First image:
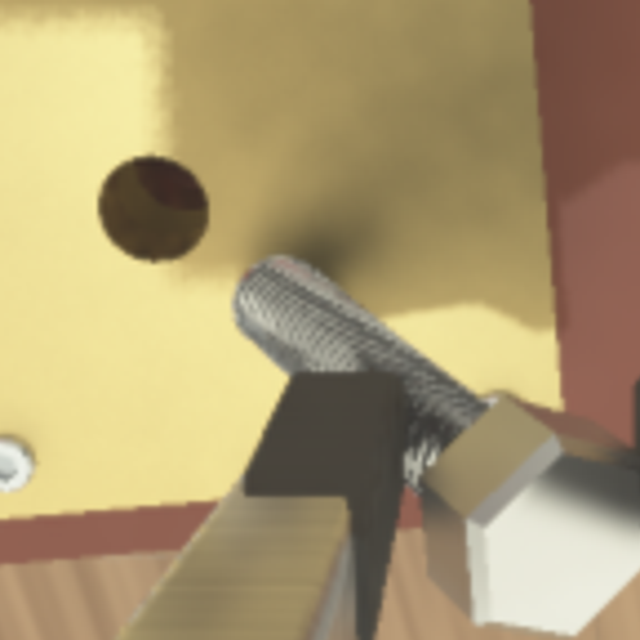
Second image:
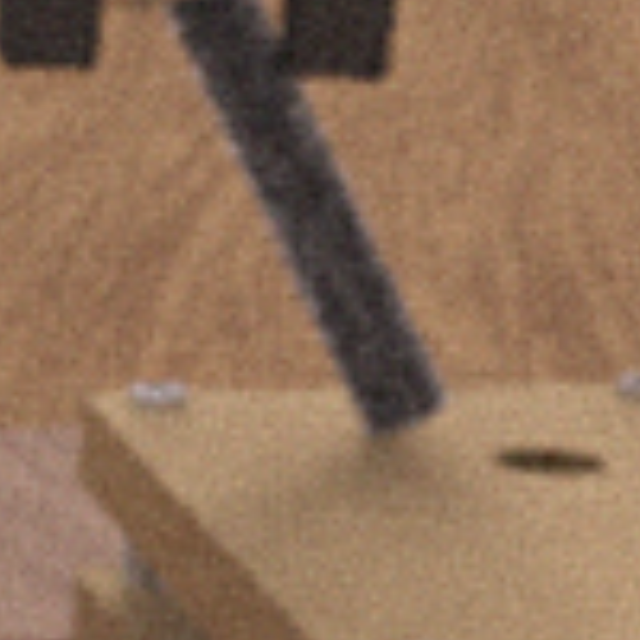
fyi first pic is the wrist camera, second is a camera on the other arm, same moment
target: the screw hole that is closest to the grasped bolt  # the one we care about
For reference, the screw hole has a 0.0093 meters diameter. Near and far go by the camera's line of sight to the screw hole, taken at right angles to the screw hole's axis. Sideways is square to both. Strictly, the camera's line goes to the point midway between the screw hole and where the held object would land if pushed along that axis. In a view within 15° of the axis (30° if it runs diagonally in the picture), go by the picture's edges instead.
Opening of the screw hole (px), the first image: (153, 209)
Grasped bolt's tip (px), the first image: (274, 298)
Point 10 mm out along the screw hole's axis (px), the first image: (129, 245)
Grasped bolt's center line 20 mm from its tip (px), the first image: (374, 382)
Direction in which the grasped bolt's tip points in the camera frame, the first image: [-0.49, -0.29, 0.82]
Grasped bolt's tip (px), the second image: (408, 418)
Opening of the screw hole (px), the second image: (549, 461)
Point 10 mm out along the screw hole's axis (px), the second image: (558, 340)
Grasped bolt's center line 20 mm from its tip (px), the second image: (306, 204)
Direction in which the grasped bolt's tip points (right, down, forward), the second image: [0.46, 0.86, 0.22]
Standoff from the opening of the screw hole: 1.8 mm
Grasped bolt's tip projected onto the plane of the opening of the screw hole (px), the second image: (406, 439)
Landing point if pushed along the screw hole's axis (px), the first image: (276, 291)
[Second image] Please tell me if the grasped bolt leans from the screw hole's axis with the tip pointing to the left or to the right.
Right
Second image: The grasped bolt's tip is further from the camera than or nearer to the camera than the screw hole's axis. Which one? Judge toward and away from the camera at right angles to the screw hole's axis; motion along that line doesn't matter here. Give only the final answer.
Further
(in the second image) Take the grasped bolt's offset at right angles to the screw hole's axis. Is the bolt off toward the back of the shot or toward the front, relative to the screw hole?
Toward the back
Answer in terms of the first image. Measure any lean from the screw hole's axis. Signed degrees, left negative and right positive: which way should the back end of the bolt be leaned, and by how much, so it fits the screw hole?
-25°
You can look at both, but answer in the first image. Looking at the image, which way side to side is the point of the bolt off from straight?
Left
